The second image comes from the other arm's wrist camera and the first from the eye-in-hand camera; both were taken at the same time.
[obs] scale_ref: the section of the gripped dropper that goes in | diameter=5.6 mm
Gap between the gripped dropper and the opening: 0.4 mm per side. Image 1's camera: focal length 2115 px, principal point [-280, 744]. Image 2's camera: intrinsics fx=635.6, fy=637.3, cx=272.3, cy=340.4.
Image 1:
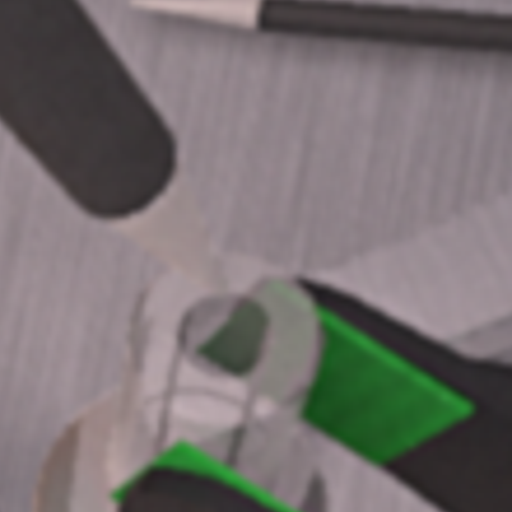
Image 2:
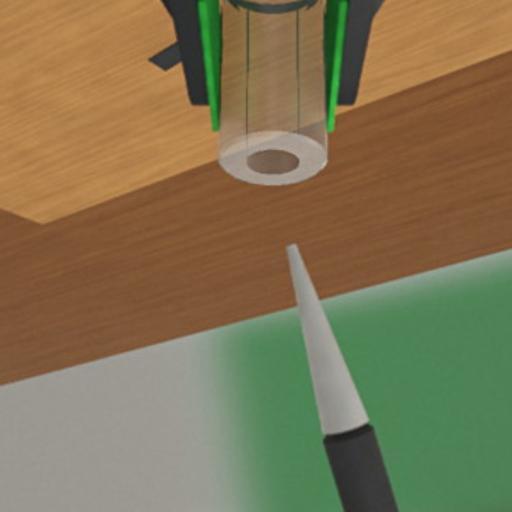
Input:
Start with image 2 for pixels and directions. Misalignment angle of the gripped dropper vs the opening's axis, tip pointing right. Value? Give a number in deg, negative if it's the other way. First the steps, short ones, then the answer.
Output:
Tip at [290, 245]
20 mm back along its center line: [340, 409]
If it were straight, that would be at [291, 418]
The difference has a component of 50.8 px right
At about 8.8 px/mm, that's 50.8 / 8.8 = 5.8 mm
Its tail end leans asin(5.8 / 20) = 17° that way, so its tip points left
Answer: -17

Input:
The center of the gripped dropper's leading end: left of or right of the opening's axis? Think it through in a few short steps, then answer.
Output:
Tip at [290, 245], opening at [272, 162]
Gap along the axis ≈ 10.1 mm
Pushed straight in, it lands at [290, 164]
Its miss has a component of 17.7 px right
Scale that way ≈ 8.4 px/mm
Offset = 17.7 / 8.4 = 2.1 mm
Answer: Right

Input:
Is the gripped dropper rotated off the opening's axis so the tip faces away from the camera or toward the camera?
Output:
Toward
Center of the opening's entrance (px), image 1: [225, 335]
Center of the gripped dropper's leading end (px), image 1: [220, 287]
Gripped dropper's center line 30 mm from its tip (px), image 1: [81, 116]
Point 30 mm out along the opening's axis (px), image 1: [289, 91]
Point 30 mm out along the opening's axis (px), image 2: [272, 417]
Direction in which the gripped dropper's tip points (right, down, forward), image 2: [-0.29, -0.96, -0.03]
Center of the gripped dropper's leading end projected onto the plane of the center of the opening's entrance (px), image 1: [203, 356]

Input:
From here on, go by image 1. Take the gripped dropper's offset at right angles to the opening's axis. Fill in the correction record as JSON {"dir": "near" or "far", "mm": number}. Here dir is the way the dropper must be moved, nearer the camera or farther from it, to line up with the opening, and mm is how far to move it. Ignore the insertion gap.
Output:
{"dir": "far", "mm": 1.9}
